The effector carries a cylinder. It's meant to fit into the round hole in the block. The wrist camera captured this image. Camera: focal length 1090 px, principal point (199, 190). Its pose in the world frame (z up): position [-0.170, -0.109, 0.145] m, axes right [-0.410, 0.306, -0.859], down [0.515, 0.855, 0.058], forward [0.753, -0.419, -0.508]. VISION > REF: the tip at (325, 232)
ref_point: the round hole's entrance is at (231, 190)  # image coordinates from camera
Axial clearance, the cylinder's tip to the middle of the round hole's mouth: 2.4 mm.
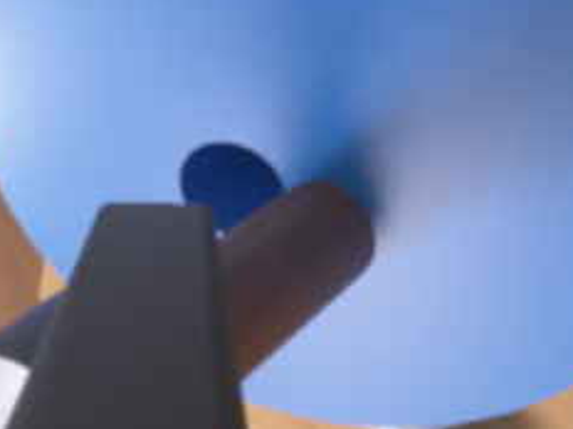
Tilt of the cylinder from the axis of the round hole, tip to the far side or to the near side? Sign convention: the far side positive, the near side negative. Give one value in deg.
1
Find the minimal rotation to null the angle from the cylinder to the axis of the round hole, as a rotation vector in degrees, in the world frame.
[-17, -4, 0]
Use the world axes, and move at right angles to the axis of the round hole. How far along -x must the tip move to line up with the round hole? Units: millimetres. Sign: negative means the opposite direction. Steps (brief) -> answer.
Move right ≈ -13.8 mm, along [-0.18, 0.69, -0.70]
Move to the far side ≈ 2.9 mm, along [0.97, 0.25, 0.00]
x: -13.8 × -0.18 + 2.9 × 0.97 = 5.3 mm
=> -5.3
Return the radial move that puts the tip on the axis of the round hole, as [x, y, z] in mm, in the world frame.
[5.3, -8.9, 9.6]
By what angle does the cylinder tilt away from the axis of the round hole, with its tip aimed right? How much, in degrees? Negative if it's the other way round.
17
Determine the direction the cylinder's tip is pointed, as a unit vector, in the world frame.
[0.12, -0.44, -0.89]
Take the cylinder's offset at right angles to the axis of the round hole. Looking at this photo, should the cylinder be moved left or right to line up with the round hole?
It should be moved left.
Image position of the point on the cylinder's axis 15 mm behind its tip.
(265, 279)
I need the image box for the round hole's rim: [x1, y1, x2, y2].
[178, 141, 286, 237]
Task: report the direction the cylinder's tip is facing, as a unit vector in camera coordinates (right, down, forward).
[0.58, -0.37, 0.73]
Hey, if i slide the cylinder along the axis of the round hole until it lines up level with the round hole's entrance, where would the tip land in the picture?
(329, 222)
